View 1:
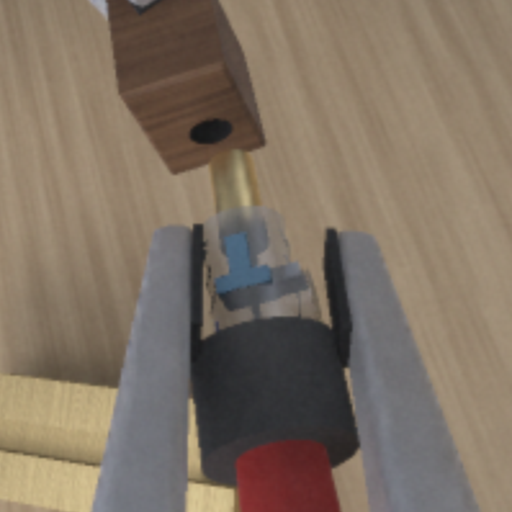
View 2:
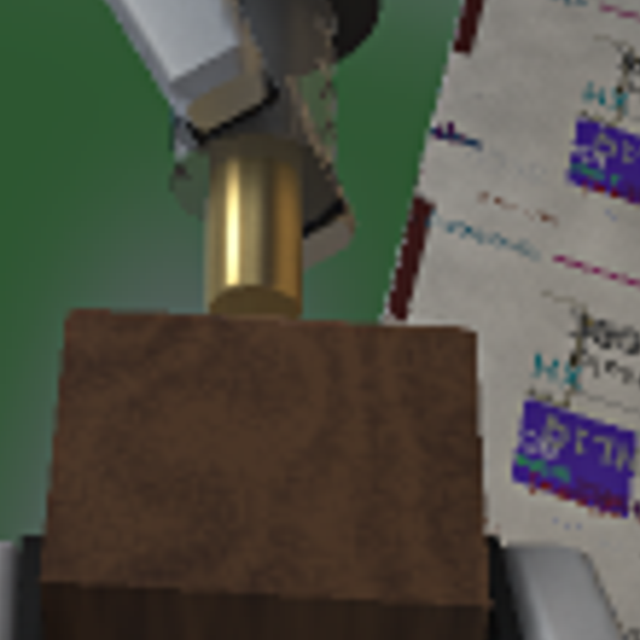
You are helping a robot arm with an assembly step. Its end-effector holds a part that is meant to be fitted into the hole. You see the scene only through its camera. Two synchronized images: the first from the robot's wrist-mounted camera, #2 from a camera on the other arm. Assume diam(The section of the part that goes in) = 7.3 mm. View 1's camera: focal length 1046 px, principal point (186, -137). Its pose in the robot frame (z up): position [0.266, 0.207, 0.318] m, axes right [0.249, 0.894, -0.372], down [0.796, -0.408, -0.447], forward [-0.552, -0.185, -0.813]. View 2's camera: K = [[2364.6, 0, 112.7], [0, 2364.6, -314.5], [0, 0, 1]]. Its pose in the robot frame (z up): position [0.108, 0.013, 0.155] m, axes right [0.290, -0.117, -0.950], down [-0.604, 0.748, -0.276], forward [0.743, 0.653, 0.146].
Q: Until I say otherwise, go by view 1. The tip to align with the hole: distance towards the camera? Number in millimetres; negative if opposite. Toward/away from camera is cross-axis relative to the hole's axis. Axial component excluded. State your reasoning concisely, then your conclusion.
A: View 1: tip at (230, 161), hole at (210, 131)
View 2: tip at (254, 312), hole at (312, 398)
Let g be the gap along the axis, d the offset away from view 1's camera, and s the offset to the right in view 1
s ≈ 2.2 mm
In view 1 it looks 5.1 mm out along the axis: 0.85 g + 0.52 d = 5.1
In view 2 it looks -4.4 mm across the axis (right is positive): 0.99 d + 0.14 s = -4.4
Solving: g = 8.9 mm, d = -4.8 mm
Final answer: -4.8
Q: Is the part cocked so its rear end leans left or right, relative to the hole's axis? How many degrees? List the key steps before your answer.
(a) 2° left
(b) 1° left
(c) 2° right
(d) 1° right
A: Tip at (230, 161)
30 mm back along its center line: (263, 352)
If it were straight, that would be at (271, 352)
The difference has a component of 8.5 px left
At about 7.21 px/mm, that's 8.5 / 7.21 = 1.2 mm
Its rear end leans asin(1.2 / 30) = 2° that way, so its tip points right
Final answer: a
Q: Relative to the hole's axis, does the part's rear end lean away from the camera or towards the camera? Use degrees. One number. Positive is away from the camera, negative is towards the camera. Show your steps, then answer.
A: If it were straight, the part would be seen about 60° from end-on
It's seen about 59° from end-on
Its rear end leans 60 - 59 = 1° towards the camera, so its tip points away from the camera
Final answer: -1
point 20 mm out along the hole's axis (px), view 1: (233, 242)
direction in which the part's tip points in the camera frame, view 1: [-0.12, -0.67, 0.73]
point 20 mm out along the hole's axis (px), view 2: (314, 171)
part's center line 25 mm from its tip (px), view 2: (255, 48)
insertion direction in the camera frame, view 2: [-0.07, 0.65, -0.76]
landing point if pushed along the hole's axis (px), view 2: (251, 418)
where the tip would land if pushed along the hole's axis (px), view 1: (220, 114)
